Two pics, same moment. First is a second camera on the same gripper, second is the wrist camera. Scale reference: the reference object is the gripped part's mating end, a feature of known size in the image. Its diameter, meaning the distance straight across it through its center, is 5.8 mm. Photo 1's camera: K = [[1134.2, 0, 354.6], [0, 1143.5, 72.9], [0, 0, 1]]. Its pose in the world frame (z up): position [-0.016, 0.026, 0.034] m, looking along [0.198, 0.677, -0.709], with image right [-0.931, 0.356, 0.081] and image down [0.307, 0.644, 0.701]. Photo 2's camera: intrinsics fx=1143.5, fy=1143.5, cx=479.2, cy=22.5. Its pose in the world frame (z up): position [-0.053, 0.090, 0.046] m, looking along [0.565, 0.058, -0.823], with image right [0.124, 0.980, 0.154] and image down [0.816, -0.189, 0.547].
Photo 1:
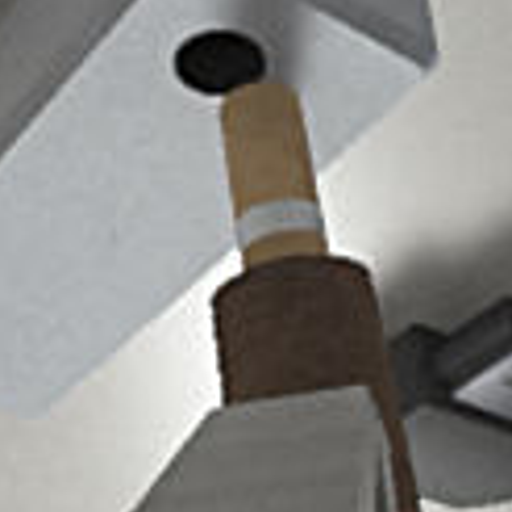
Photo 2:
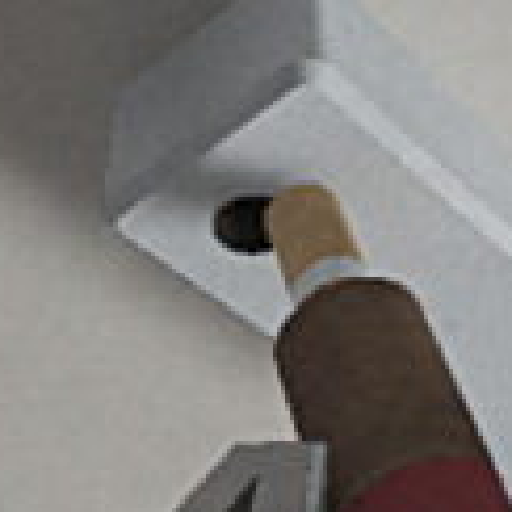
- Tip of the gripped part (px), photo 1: (259, 104)
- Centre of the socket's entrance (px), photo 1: (220, 64)
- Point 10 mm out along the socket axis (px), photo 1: (219, 177)
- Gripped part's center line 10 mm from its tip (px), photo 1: (281, 232)
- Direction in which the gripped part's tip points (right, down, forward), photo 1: [-0.19, -0.81, 0.56]
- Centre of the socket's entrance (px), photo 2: (253, 225)
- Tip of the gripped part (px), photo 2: (301, 211)
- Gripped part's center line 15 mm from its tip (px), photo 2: (353, 345)
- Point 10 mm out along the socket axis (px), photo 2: (252, 322)
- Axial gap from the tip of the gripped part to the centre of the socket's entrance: 1 mm
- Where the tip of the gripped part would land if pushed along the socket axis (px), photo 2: (301, 205)
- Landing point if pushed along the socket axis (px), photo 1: (259, 97)
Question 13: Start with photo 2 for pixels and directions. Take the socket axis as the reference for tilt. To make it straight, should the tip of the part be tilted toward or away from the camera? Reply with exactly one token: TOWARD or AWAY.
TOWARD
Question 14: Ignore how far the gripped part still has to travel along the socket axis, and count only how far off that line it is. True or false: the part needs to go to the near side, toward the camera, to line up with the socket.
False
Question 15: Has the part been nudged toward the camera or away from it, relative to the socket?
Toward it
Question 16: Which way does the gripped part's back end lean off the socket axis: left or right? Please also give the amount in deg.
11.5 deg right
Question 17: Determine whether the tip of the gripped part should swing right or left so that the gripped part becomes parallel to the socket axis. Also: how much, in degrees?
11.5 deg right
